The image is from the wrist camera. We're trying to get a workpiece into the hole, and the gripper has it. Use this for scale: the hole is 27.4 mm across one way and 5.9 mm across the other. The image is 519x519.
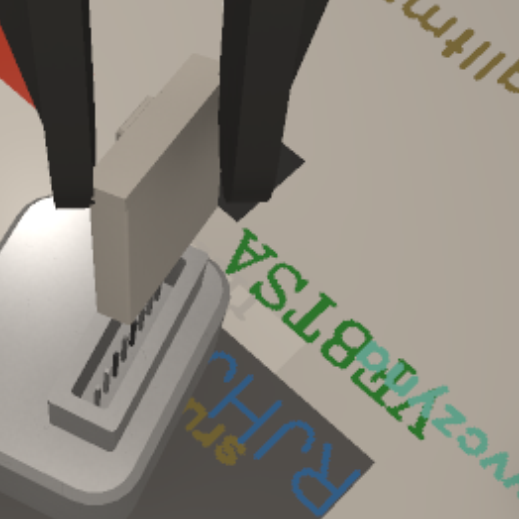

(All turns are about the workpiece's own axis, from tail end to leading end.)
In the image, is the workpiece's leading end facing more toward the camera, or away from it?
Away
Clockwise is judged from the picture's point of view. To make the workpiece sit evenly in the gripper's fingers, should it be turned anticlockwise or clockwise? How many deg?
Anticlockwise, 31°
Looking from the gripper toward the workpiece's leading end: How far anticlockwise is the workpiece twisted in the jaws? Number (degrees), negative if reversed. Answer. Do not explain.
-31
